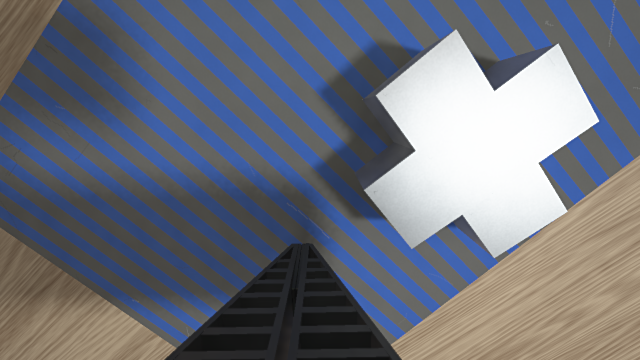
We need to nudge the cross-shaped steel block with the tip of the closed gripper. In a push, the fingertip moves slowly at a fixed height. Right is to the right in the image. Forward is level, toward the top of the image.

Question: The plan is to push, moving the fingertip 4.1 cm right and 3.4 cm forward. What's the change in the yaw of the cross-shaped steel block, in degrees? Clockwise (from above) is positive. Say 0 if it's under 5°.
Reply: 0

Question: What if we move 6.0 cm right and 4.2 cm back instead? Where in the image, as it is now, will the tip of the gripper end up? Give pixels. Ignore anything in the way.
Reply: (421, 329)

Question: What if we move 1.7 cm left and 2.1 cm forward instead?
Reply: (264, 212)

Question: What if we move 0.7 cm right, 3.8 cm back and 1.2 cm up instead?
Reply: (316, 343)
